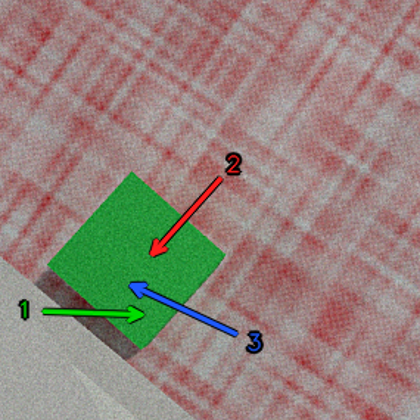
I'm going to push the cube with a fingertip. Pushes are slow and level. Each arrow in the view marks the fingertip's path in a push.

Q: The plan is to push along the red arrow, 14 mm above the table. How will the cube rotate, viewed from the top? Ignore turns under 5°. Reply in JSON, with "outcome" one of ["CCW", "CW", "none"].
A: {"outcome": "none"}
